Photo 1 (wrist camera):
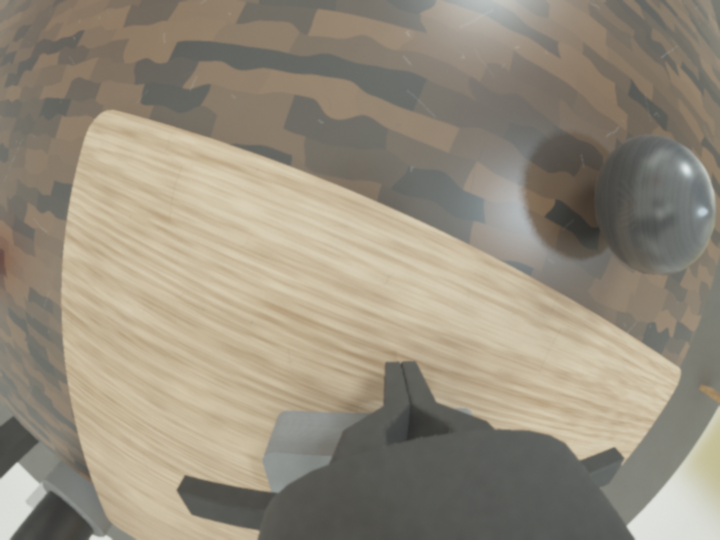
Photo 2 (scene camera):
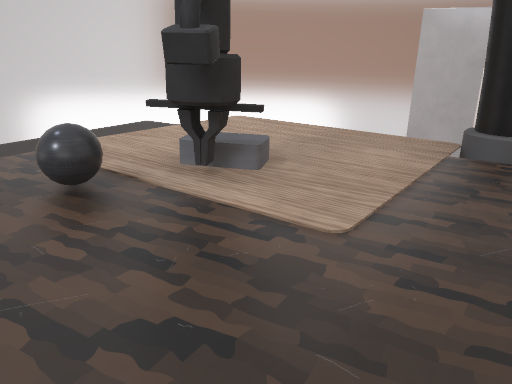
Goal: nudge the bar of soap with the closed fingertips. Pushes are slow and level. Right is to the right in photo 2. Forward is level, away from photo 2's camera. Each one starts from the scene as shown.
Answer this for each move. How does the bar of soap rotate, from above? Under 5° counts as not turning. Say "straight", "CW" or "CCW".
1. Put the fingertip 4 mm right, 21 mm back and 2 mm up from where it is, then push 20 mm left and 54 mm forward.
CW
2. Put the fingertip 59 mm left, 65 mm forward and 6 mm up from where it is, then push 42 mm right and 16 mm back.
straight
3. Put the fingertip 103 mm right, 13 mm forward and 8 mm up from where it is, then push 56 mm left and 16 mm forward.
straight
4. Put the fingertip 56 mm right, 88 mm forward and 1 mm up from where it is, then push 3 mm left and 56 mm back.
CW
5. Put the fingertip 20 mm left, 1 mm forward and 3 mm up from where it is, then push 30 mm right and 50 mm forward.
CW
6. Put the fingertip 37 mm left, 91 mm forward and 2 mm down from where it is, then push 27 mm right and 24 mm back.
straight
